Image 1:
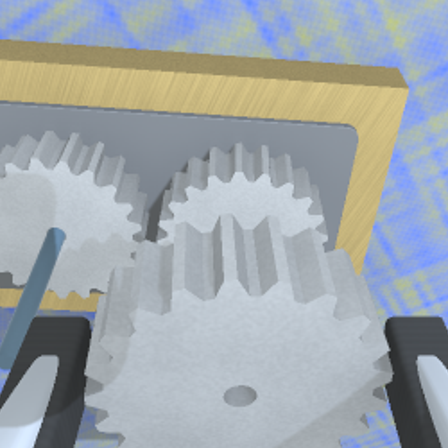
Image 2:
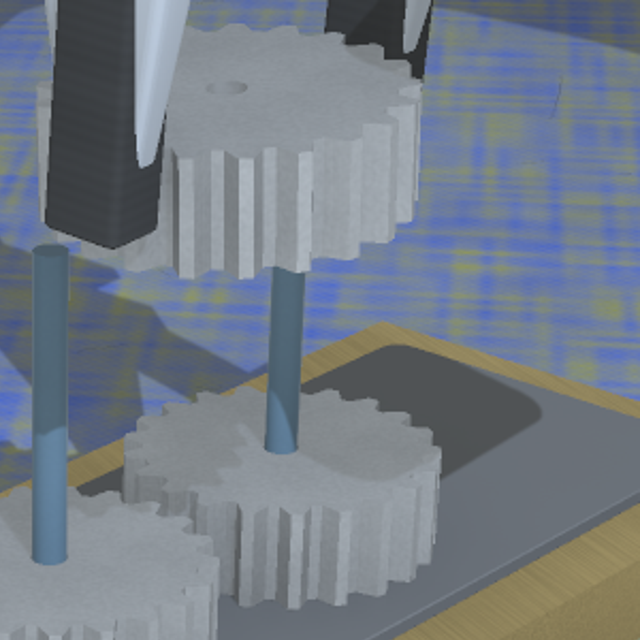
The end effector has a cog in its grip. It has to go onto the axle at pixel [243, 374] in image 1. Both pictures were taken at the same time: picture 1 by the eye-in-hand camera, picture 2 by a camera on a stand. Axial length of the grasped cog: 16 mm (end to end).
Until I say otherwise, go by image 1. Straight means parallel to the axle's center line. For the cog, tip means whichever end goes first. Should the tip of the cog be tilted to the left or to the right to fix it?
The tip should be tilted to the right.
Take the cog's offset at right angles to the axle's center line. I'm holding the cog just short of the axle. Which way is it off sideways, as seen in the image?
Left.
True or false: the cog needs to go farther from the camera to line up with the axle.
True
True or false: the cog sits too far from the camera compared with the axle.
False
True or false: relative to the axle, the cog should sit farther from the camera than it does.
True
